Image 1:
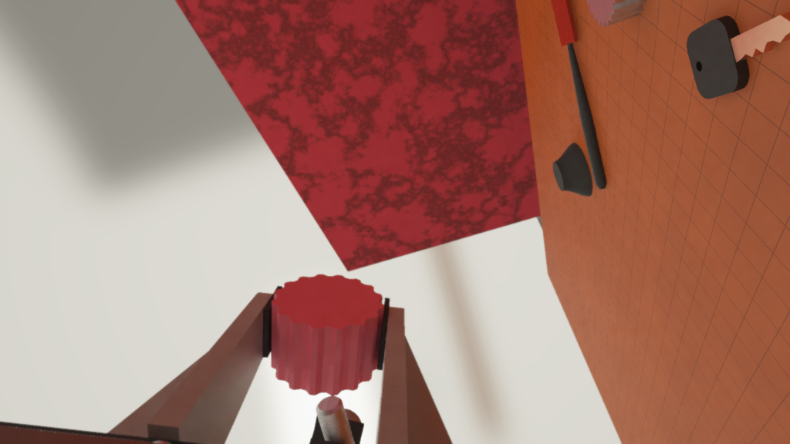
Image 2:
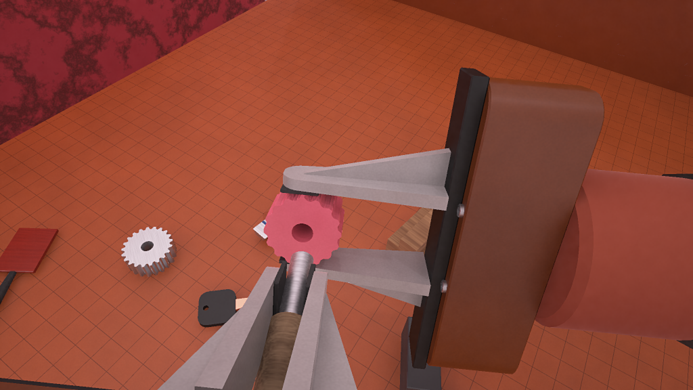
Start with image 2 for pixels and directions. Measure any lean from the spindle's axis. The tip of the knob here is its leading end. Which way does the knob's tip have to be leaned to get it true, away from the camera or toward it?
Away
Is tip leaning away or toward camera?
toward
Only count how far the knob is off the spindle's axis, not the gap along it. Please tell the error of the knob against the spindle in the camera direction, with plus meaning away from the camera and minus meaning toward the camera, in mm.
+2 mm
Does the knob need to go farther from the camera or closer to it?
Closer to the camera, by 2 mm.
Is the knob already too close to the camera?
No
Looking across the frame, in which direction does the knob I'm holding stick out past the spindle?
To the left.
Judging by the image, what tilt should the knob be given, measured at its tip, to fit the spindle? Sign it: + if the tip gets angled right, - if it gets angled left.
2°
